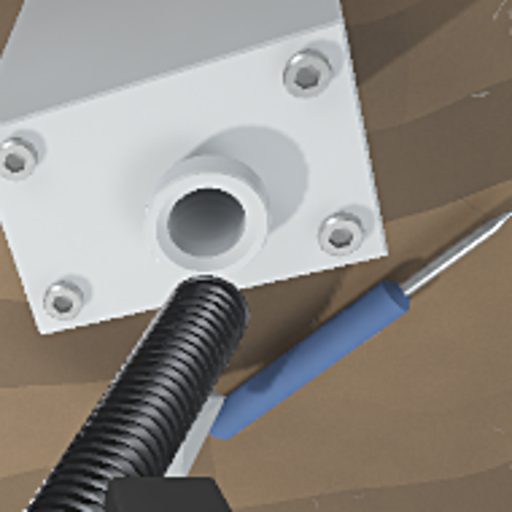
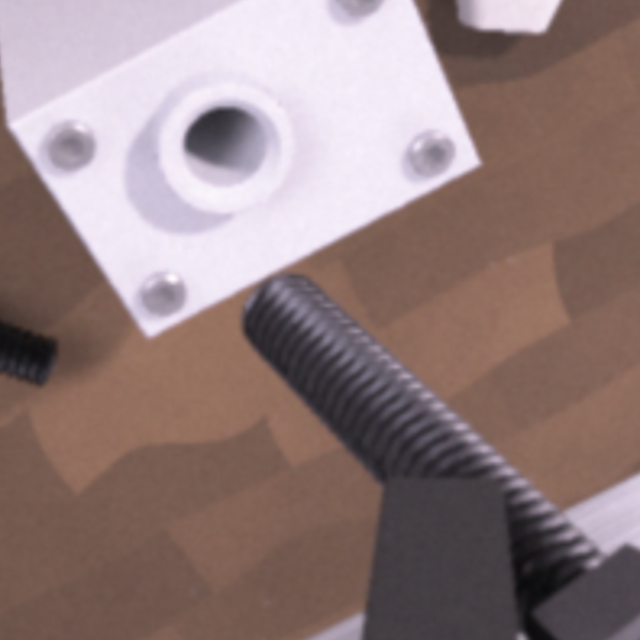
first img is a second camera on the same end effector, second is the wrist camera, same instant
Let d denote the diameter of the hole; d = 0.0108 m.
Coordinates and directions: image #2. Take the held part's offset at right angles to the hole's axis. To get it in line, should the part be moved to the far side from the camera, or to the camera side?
To the camera side, 5 mm.
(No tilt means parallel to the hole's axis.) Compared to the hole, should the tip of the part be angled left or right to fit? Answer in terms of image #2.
Right.
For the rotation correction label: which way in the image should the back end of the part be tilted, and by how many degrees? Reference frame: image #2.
Left, 14°
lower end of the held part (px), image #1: (209, 310)
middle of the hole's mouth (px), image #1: (206, 227)
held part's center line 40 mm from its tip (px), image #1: (98, 490)
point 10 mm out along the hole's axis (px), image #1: (205, 260)
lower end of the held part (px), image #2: (279, 311)
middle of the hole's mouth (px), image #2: (226, 152)
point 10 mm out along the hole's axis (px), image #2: (240, 185)
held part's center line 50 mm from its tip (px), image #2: (537, 568)
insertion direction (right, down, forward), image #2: [-0.25, -0.58, 0.78]
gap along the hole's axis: 33 mm
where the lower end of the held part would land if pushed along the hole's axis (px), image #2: (229, 187)
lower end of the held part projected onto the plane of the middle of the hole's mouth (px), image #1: (212, 196)
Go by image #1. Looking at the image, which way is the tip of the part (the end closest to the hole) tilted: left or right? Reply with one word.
right
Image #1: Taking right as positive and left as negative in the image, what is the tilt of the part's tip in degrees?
14°
